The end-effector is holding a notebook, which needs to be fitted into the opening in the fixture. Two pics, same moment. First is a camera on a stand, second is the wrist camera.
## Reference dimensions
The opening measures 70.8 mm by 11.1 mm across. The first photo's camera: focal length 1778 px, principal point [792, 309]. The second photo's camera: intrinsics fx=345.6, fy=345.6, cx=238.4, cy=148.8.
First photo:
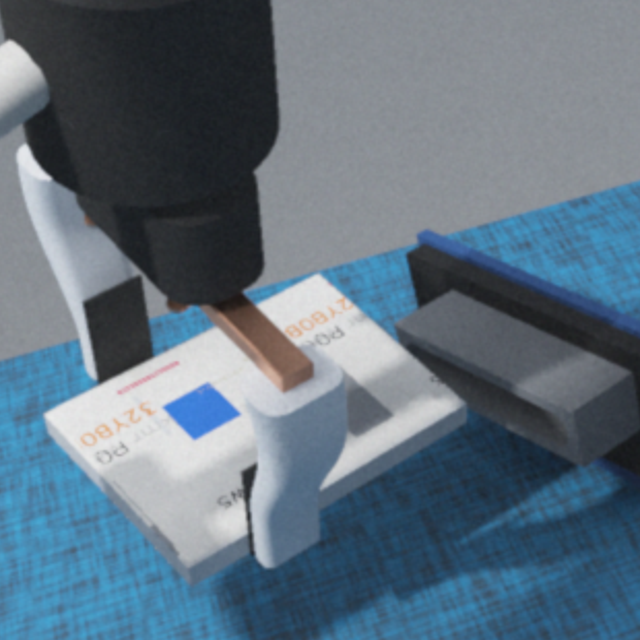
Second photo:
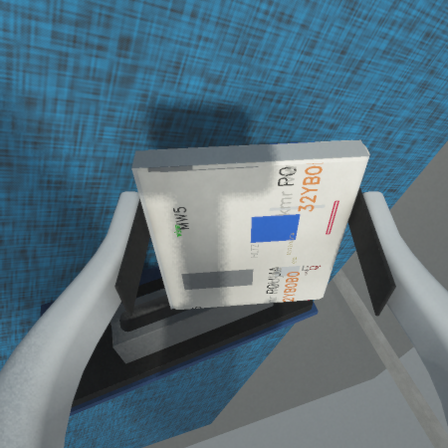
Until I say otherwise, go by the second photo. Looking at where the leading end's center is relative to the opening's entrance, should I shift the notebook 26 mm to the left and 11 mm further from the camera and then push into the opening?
Not yet. Swing the notebook's rear end 2° to the left, pivoting on its leading end. Twist it 16° anticlockwise, as seen from its rear end. Then make that move, and slide it straight in.
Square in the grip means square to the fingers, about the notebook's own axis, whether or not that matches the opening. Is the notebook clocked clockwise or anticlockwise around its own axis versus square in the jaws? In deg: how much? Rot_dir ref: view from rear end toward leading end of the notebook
Anticlockwise, 4°
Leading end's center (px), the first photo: [389, 345]
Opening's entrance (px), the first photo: [484, 393]
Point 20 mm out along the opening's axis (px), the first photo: [429, 428]
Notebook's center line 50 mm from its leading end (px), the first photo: [235, 429]
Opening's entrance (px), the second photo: [193, 296]
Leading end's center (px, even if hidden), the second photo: [248, 295]
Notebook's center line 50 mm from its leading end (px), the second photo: [250, 227]
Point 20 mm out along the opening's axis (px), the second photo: [187, 276]
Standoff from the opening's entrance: 12 mm
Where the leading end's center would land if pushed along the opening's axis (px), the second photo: [248, 306]
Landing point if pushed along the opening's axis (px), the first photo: [422, 325]
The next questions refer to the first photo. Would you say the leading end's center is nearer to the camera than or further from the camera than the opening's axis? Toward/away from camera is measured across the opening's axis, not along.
Further
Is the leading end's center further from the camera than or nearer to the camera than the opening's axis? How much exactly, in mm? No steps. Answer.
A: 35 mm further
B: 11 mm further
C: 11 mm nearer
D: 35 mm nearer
B
